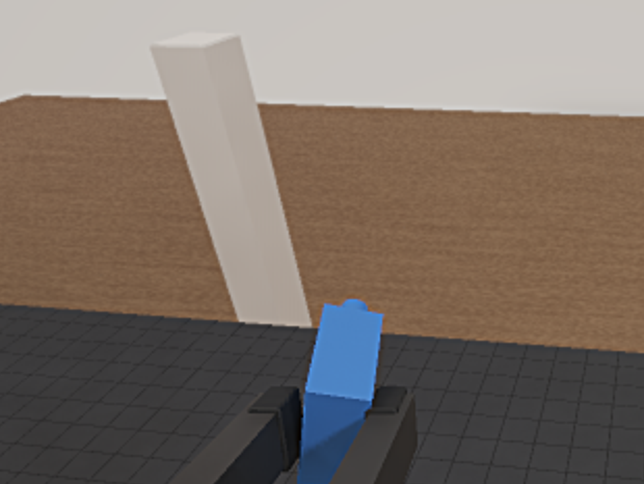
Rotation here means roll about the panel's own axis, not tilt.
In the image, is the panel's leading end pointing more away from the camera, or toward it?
Away

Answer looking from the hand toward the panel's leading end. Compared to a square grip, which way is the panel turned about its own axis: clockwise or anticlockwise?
Clockwise
